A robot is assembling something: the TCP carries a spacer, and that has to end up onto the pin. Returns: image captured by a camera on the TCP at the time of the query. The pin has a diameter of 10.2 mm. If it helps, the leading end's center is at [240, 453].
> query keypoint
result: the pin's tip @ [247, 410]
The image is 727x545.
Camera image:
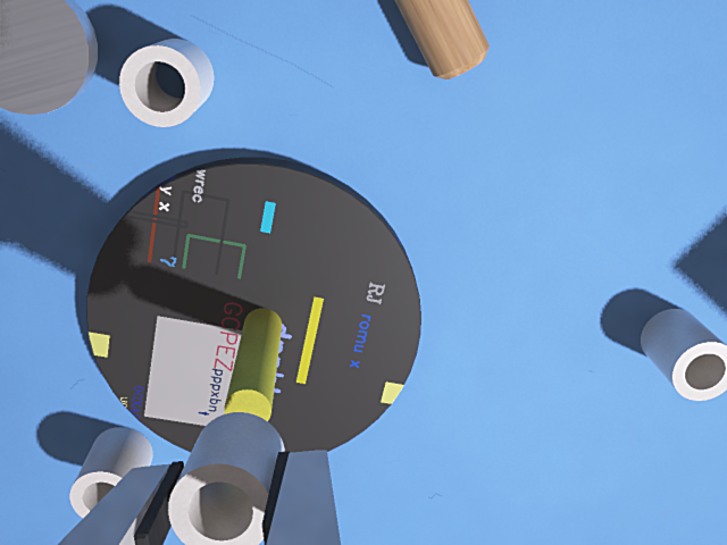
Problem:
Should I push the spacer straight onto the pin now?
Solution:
No. Swing the spacer's rear end 4.0 deg right and 8.1 deg to the far side, pivoting on its leading end. Then push it straight on.
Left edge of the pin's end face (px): [224, 406]
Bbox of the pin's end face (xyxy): [224, 389, 271, 430]
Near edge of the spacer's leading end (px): [248, 412]
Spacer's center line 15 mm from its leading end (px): [227, 491]
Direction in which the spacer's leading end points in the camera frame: [-0.01, -0.22, 0.98]
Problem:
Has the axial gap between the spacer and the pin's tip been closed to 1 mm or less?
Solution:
No
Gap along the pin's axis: 16 mm
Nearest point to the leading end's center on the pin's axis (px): [240, 453]
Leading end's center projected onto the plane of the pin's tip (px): [248, 410]
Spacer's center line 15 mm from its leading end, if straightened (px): [231, 502]
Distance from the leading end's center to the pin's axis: 0 mm
